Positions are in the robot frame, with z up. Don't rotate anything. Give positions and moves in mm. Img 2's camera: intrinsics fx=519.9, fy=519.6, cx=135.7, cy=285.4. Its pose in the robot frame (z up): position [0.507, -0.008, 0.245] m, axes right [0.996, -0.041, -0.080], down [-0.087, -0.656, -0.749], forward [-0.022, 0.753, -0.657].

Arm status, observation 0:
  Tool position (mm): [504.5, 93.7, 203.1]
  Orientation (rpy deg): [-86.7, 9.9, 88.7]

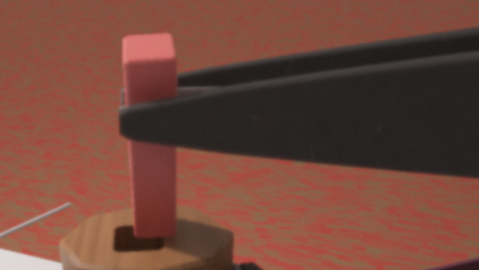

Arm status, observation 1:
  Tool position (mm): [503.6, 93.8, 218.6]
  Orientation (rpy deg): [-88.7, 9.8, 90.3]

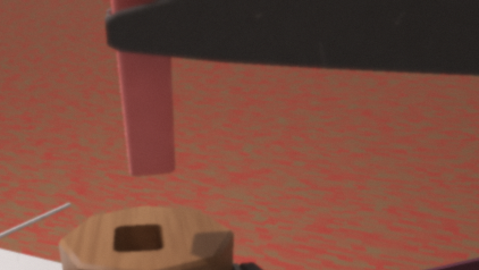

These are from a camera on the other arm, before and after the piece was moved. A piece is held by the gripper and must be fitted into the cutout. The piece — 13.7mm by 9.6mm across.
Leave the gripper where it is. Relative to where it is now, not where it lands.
[0.0, 0.0, 0.0]
